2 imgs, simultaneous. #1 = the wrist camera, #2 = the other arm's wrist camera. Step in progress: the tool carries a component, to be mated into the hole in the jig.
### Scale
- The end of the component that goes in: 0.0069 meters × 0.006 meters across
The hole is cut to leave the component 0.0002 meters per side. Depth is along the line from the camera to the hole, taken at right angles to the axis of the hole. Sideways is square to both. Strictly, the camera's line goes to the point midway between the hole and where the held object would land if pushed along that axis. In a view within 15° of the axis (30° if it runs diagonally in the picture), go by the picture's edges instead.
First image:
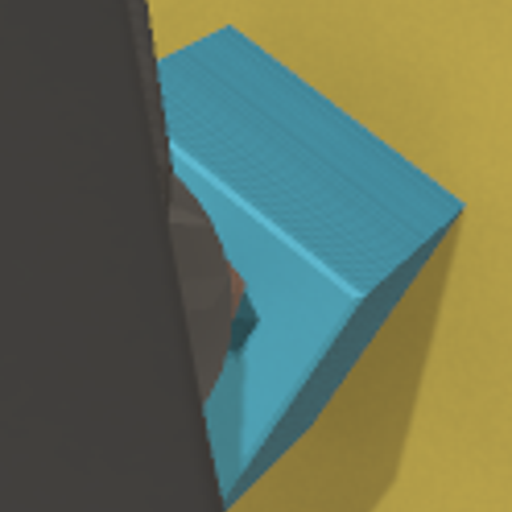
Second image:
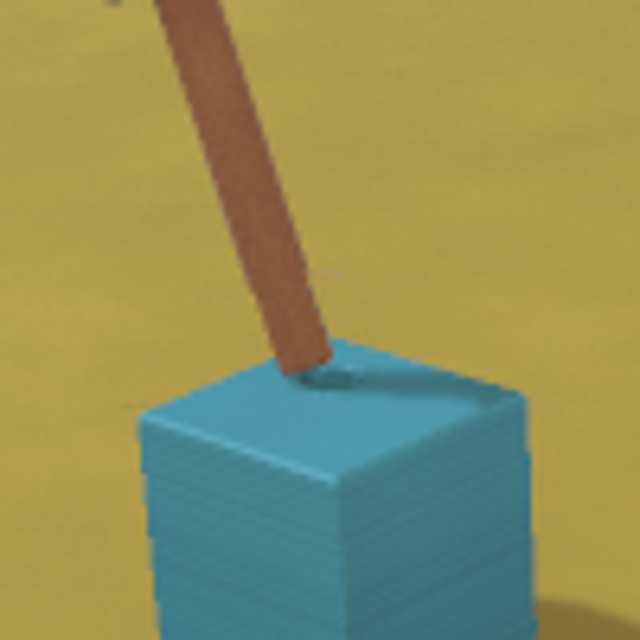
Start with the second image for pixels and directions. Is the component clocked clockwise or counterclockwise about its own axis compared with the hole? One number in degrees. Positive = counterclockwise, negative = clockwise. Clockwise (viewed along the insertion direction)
17

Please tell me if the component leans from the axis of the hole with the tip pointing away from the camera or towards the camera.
towards

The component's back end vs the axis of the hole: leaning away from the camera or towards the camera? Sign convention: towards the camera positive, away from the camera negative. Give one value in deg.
-16

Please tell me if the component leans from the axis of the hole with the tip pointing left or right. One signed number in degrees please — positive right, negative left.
14

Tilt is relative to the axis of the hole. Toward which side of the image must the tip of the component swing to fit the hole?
Left
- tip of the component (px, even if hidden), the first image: [208, 288]
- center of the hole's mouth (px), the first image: [216, 315]
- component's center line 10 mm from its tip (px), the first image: [185, 290]
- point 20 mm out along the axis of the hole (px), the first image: [115, 394]
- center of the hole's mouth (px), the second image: [334, 377]
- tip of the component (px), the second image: [308, 367]
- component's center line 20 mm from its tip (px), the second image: [250, 192]
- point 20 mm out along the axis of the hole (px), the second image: [322, 202]
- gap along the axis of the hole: 1.2 mm
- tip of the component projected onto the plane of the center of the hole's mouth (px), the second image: [309, 378]
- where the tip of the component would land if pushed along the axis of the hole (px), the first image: [214, 284]

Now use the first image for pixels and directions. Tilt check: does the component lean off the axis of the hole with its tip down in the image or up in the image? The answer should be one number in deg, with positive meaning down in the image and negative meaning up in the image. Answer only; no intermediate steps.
6
